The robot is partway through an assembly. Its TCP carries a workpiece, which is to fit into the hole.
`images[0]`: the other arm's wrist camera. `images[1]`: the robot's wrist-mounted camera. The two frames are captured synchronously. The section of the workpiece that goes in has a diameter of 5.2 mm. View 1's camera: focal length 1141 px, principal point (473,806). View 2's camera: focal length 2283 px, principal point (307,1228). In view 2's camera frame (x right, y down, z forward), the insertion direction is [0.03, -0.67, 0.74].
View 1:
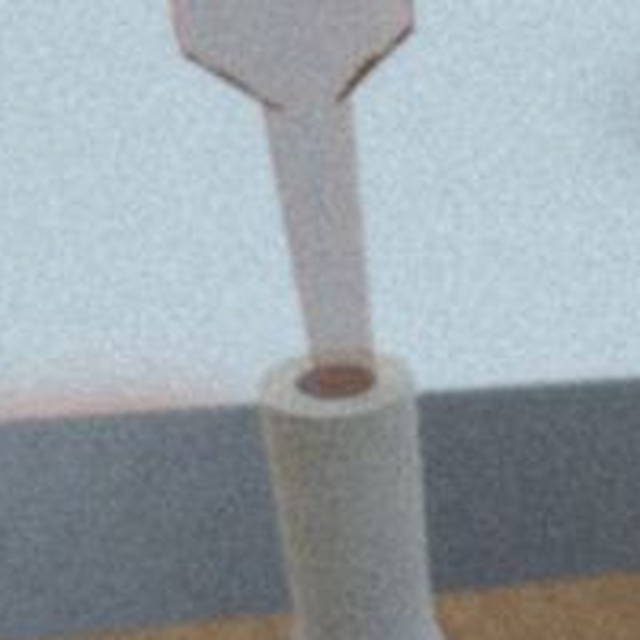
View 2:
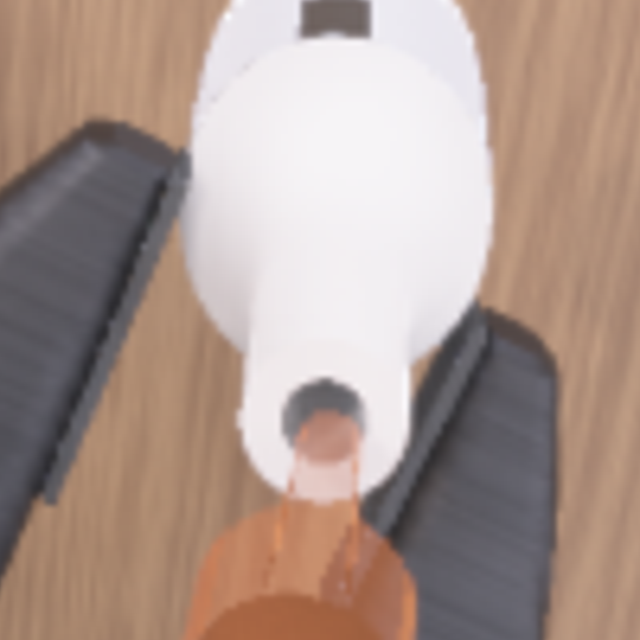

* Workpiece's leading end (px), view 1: (346,378)
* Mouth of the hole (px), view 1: (335,381)
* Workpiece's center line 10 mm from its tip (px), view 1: (324,225)
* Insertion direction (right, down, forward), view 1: [0.03, 0.71, 0.70]
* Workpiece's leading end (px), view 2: (330,442)
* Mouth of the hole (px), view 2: (324,421)
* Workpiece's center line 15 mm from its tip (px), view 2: (312,561)
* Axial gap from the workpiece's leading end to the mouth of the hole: 0.06 cm
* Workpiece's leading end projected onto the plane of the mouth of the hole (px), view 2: (330,438)
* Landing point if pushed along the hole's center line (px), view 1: (347,386)
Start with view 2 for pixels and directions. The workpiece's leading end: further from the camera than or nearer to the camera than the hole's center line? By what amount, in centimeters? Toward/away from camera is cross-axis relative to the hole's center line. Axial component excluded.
0.11 cm further
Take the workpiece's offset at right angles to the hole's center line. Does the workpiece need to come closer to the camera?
Yes.
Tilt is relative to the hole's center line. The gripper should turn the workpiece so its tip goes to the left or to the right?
So the tip goes to the left.
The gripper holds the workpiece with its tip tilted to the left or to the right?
The tip is tilted to the right.
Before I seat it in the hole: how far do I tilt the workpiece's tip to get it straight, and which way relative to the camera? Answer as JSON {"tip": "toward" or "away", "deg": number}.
{"tip": "away", "deg": 3.8}
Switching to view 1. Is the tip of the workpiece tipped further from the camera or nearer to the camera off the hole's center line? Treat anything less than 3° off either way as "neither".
Further
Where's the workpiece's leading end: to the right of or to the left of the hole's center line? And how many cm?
0.07 cm right
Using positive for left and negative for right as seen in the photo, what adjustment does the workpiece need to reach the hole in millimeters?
+0.7 mm
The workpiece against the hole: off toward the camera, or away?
toward the camera
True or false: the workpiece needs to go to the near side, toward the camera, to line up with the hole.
False
